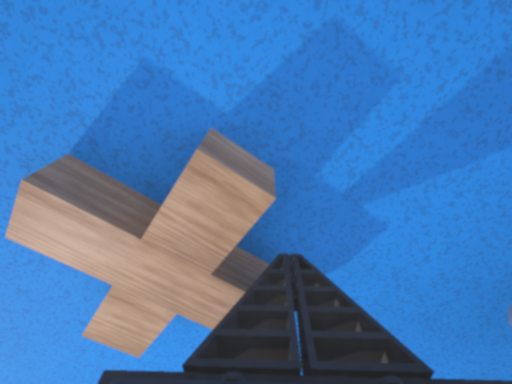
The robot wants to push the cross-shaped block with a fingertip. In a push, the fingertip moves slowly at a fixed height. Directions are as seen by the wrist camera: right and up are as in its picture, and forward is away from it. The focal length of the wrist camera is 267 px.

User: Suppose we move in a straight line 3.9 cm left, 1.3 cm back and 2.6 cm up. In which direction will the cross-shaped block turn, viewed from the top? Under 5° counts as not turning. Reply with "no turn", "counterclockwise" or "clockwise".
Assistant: counterclockwise

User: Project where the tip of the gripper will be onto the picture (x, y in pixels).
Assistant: (185, 197)

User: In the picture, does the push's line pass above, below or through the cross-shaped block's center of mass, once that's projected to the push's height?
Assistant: Above it

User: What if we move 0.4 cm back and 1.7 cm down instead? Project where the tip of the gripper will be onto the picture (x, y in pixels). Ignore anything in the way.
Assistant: (290, 304)
